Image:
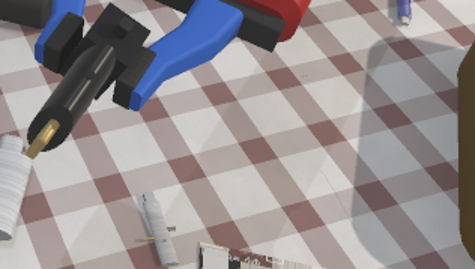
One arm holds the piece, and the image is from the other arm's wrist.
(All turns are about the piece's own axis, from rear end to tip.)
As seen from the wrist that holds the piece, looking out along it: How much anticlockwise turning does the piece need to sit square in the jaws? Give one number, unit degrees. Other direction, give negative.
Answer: -18
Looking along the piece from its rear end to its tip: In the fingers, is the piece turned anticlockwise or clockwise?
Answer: anticlockwise
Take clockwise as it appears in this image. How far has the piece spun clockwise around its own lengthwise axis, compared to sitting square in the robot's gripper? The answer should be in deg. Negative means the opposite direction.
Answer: 18
